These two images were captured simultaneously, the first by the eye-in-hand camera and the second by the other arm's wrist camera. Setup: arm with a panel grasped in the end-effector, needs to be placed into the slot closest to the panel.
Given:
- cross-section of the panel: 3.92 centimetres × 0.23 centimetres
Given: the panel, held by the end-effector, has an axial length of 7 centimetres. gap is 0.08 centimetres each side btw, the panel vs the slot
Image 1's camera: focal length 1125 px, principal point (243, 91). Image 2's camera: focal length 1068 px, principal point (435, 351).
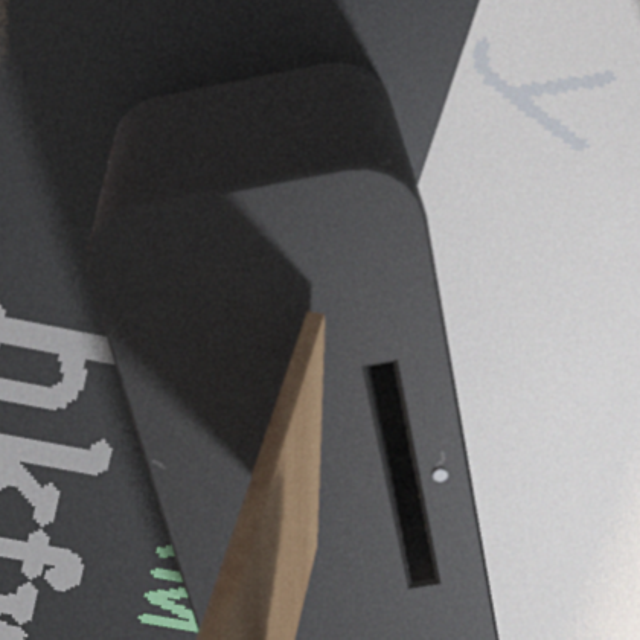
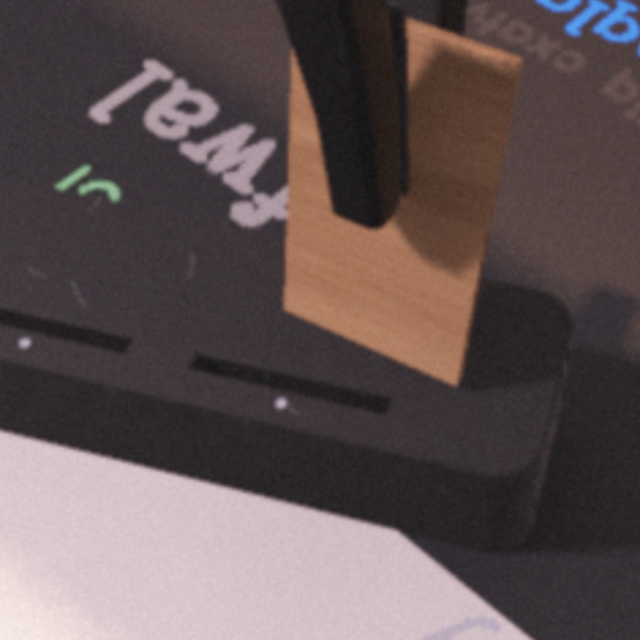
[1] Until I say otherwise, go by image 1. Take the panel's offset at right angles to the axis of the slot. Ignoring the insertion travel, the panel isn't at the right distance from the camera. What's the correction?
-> Move it farther from the camera.

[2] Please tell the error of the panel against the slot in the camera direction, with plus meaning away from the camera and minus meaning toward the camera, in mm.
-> -12.8 mm

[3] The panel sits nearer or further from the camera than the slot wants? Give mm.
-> Nearer, 12.8 mm.

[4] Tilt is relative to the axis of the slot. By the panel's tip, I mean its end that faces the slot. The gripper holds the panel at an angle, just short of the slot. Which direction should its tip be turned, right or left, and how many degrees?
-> Left, 13.4 degrees

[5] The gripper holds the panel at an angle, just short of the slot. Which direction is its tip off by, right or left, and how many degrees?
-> Right, 13.4 degrees

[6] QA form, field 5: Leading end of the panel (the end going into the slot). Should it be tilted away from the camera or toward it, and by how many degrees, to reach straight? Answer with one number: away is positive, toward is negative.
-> -3.3°

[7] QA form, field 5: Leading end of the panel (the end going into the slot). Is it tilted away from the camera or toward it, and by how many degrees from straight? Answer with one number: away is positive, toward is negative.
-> 3.3°

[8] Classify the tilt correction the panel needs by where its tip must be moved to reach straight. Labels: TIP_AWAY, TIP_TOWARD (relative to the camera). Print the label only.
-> TIP_TOWARD

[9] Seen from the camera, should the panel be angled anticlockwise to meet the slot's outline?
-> Yes

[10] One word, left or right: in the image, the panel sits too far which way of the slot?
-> left
